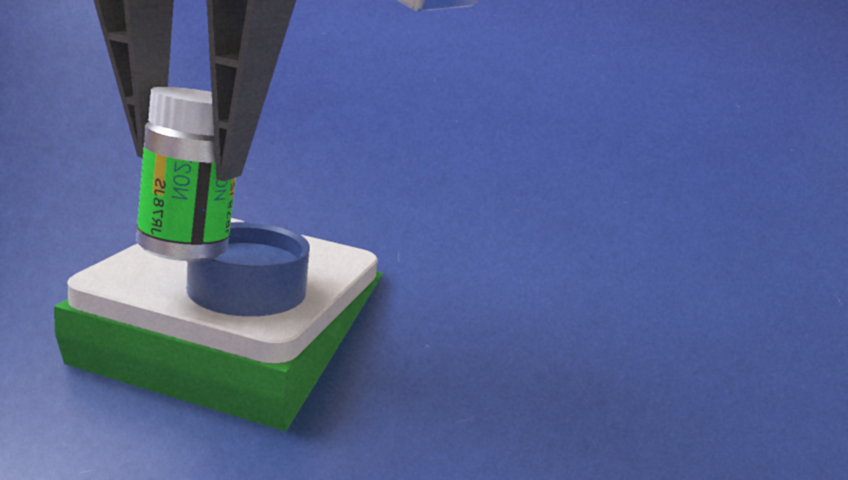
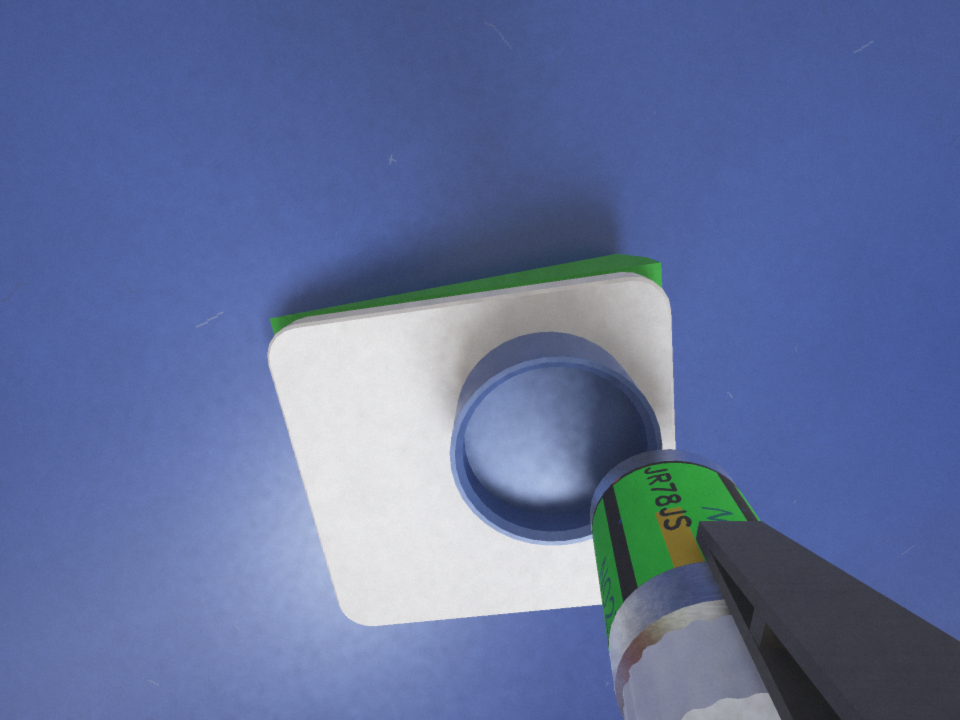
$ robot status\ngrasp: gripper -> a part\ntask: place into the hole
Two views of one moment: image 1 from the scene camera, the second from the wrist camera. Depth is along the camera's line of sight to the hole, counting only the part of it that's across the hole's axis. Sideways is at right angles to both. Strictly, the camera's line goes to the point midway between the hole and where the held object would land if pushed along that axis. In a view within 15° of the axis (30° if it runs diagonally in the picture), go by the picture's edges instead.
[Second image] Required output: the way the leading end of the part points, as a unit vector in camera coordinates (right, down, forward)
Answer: [0.12, -0.30, 0.95]

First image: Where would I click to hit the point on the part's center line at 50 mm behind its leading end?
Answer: (194, 127)

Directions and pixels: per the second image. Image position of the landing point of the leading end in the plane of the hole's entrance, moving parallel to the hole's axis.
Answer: (660, 506)

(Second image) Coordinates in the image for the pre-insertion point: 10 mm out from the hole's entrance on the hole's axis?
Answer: (560, 479)

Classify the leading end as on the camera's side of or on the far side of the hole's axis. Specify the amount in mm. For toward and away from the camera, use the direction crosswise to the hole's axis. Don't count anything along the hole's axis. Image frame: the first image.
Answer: camera's side, 13 mm

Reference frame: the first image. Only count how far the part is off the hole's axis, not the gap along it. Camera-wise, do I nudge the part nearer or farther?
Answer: farther

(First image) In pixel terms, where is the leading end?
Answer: (182, 248)

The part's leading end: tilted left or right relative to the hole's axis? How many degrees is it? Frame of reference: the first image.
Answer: left, 4 degrees

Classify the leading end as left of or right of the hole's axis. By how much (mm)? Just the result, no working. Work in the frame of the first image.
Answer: left, 27 mm

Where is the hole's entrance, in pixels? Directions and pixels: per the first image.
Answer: (249, 242)

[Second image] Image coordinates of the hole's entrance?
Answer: (555, 457)

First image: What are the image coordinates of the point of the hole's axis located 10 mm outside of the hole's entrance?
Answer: (251, 221)

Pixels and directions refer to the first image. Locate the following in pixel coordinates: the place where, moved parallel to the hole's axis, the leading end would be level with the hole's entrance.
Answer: (182, 251)

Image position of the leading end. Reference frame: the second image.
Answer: (662, 510)

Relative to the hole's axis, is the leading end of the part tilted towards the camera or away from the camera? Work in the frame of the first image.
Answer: towards

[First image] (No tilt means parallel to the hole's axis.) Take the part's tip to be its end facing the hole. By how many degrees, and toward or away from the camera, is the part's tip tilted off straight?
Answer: 4 degrees, toward the camera.

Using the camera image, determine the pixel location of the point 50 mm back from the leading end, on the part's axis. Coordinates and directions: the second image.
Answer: (735, 700)

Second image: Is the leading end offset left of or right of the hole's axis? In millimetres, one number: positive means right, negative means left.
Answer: 20

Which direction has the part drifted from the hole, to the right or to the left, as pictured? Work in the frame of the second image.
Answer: It has drifted to the right.

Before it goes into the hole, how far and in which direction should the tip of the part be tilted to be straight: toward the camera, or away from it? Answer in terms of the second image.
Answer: 3° toward the camera
